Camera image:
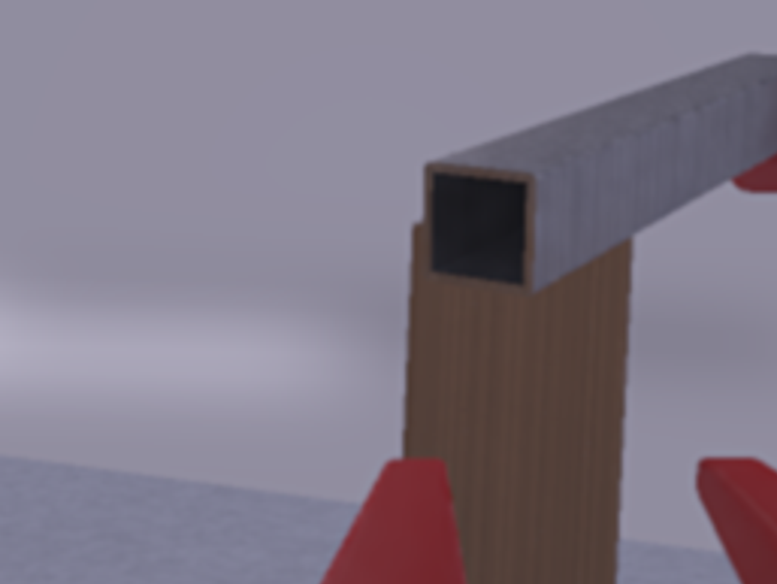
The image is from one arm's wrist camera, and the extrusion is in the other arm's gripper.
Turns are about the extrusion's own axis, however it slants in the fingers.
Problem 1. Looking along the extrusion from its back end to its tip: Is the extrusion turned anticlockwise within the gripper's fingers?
yes

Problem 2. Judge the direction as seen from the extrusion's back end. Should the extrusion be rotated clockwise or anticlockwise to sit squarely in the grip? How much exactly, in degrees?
4° clockwise
